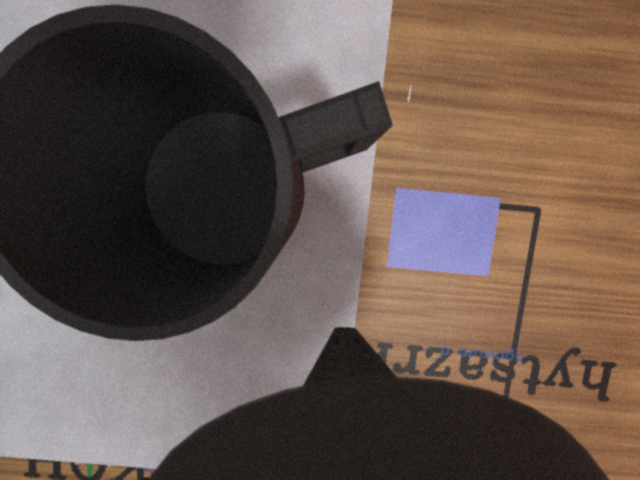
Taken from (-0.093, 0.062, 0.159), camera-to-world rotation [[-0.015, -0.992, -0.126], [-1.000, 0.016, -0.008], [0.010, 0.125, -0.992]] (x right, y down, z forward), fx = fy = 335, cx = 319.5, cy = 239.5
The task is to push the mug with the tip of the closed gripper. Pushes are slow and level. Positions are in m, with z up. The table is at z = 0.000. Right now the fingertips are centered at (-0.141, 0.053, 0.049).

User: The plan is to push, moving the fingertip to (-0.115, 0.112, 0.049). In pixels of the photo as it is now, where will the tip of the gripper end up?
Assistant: (166, 267)

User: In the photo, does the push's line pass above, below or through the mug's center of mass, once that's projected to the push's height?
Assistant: Below it

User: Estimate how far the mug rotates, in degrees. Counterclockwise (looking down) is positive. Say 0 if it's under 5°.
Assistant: -28
